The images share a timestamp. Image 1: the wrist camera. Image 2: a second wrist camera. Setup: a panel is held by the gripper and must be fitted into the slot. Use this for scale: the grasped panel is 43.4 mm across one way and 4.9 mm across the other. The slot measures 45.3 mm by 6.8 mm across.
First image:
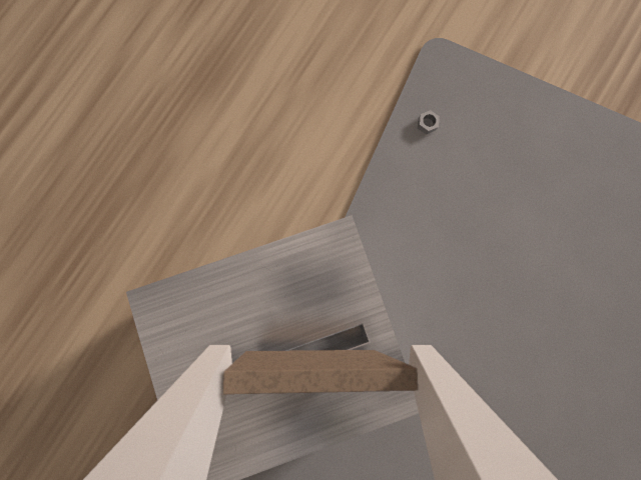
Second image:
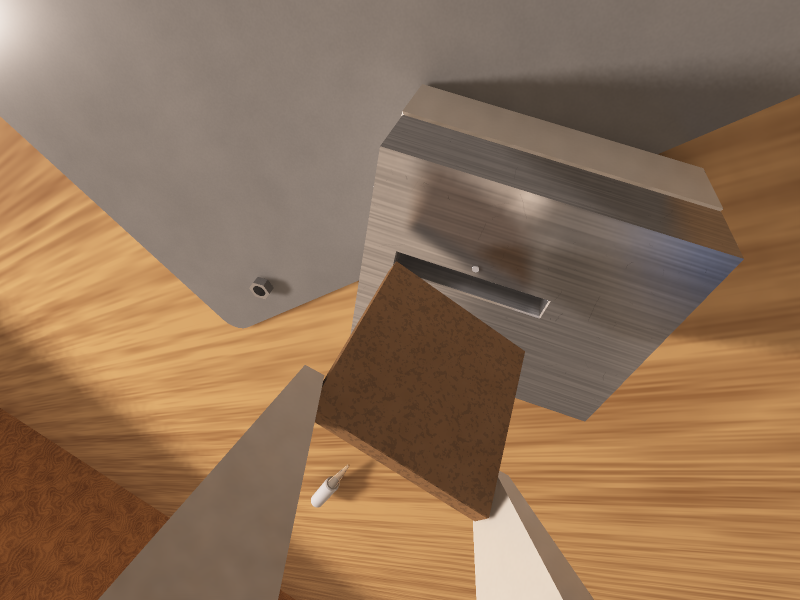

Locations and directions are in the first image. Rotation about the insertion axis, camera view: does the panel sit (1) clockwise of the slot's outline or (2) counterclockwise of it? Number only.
1
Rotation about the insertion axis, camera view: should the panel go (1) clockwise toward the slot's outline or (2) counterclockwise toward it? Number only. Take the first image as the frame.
2
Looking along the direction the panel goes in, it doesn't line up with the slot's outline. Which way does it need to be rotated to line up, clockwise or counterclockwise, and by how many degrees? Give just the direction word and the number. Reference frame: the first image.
counterclockwise 19
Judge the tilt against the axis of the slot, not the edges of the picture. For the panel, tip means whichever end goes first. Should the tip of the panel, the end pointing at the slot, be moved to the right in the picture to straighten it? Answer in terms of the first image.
Yes
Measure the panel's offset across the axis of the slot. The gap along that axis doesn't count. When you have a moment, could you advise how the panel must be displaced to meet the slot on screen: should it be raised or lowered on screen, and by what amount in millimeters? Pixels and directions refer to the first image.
Lowered, 0.6 mm
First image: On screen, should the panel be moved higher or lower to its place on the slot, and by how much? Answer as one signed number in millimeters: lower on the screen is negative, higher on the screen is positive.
-0.6 mm
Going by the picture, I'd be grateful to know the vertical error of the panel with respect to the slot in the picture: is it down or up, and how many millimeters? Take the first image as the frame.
Up, 0.6 mm
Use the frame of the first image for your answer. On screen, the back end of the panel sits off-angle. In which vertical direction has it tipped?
Up
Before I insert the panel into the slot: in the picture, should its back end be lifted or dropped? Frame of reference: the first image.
Dropped
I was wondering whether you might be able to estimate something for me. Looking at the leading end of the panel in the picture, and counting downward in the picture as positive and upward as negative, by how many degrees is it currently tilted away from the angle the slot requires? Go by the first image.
+4°
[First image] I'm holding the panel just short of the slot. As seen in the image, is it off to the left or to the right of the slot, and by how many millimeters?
To the right, 1.1 mm
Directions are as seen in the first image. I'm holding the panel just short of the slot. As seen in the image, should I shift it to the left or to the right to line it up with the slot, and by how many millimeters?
To the left, 1.1 mm
